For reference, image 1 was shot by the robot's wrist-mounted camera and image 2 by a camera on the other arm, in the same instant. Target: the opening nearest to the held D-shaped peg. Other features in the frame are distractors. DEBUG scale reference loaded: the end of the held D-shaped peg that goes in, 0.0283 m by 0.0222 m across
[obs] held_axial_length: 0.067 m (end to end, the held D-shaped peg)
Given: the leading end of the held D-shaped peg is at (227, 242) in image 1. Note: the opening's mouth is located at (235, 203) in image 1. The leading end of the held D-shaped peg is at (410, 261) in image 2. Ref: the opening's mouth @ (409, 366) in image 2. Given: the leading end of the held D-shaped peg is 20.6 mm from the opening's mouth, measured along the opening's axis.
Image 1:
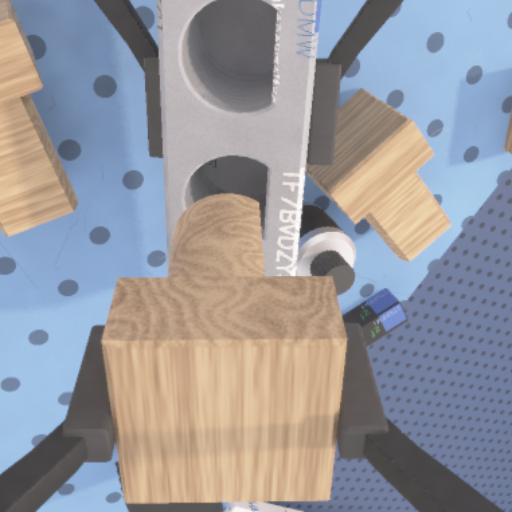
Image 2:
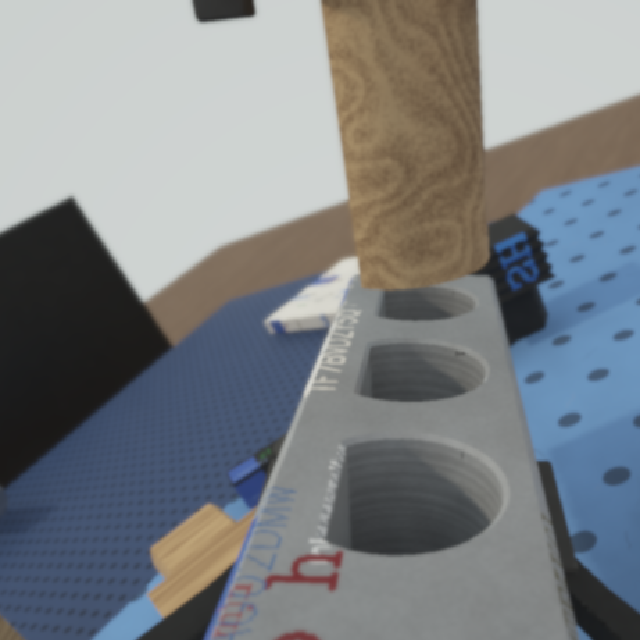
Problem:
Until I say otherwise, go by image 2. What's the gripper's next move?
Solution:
Tilt the held D-shaped peg's tail end 6° right and 3° farther from the camera, pivoting on its tip. Then guide it straight in.
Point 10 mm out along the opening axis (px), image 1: (231, 221)
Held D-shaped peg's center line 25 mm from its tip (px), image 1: (227, 297)
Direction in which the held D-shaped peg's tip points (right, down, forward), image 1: [-0.02, -0.53, 0.84]
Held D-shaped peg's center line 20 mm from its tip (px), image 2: (397, 143)
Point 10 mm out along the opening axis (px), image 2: (409, 317)
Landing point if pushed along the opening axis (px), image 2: (409, 366)
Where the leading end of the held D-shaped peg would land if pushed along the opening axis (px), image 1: (235, 203)
